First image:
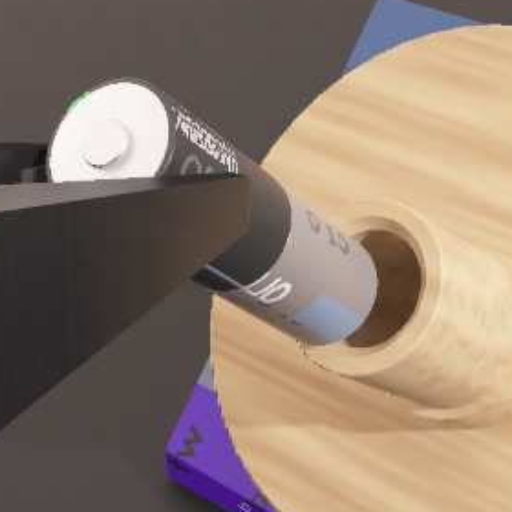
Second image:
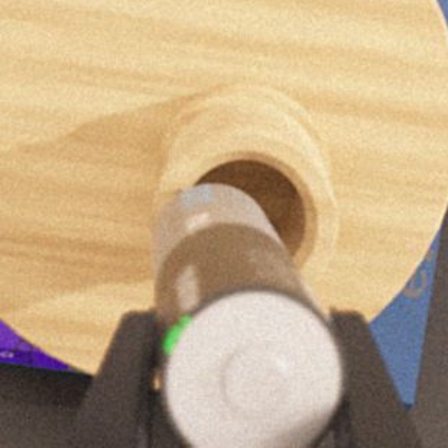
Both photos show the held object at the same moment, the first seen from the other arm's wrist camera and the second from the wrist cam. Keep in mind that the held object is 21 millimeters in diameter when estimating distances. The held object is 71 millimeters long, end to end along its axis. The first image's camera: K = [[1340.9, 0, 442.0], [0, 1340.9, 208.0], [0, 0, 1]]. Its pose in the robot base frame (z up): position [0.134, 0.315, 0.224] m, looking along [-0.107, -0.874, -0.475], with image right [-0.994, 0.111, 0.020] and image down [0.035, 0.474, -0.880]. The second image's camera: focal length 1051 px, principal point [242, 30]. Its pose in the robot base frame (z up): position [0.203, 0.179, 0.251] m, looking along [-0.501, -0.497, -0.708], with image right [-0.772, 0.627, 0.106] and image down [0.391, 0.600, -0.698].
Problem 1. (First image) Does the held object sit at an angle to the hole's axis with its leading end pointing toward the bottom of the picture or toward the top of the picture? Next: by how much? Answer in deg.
Down, 5 degrees

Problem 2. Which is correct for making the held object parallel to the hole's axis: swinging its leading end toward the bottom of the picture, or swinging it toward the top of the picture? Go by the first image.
Up

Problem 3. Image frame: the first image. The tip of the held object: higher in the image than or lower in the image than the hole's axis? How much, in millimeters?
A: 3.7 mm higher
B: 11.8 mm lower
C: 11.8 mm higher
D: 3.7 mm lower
D

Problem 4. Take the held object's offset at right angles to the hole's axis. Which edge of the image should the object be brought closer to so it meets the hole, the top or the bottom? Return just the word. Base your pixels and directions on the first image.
top

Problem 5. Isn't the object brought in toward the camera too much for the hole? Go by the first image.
No

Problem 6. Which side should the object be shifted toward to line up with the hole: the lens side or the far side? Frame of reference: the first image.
the lens side

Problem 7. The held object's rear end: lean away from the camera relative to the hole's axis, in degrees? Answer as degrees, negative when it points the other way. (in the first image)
-5

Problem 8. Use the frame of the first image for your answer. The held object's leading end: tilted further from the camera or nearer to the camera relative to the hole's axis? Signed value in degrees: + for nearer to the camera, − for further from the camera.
-5

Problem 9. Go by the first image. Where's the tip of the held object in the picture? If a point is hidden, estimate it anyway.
[325, 290]

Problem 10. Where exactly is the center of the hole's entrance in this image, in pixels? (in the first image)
[361, 285]

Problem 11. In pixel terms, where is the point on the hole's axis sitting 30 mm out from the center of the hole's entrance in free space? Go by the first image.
[269, 240]

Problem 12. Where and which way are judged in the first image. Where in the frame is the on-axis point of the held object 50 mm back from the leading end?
[184, 196]

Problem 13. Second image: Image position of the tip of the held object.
[211, 243]

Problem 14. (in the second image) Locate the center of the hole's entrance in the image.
[243, 223]

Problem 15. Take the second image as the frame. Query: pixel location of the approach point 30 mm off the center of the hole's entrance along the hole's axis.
[244, 276]

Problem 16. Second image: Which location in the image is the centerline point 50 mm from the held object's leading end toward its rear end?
[237, 326]

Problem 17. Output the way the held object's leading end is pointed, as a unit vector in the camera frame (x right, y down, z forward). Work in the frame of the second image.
[-0.10, -0.01, 1.00]

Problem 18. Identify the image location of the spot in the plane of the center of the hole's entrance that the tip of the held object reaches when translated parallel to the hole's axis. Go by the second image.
[211, 239]

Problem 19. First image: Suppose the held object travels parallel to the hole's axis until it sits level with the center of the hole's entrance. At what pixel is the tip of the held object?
[332, 293]

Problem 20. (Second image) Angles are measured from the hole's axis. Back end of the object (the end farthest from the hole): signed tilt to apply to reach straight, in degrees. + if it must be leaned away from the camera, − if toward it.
4°
